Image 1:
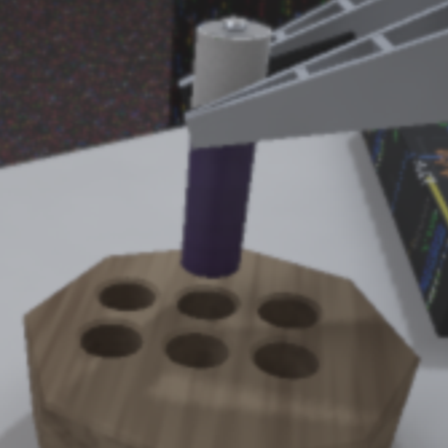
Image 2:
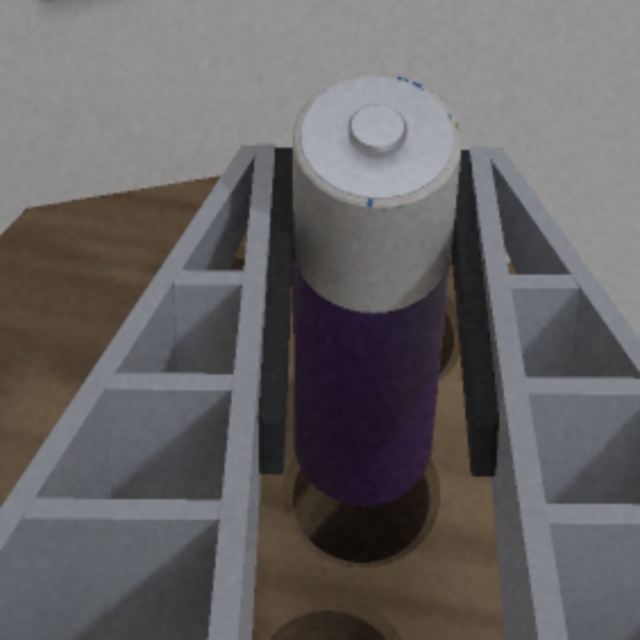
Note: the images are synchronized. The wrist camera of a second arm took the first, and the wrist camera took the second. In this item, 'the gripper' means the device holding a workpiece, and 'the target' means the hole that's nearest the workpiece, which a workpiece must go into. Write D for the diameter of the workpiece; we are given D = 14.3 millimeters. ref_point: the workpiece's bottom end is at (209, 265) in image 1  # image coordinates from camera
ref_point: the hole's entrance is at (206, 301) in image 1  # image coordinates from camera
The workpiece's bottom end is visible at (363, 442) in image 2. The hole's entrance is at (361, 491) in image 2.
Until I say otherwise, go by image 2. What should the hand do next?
It's lined up and straight, so slide it straight in.
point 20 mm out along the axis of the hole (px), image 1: (213, 225)
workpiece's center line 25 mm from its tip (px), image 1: (221, 159)
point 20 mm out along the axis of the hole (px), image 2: (365, 389)
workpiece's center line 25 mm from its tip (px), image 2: (369, 304)
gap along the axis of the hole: 10.0 mm
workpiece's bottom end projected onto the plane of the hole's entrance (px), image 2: (361, 491)
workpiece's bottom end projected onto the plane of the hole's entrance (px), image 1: (206, 301)

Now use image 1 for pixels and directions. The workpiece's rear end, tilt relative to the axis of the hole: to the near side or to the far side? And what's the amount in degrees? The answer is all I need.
0°
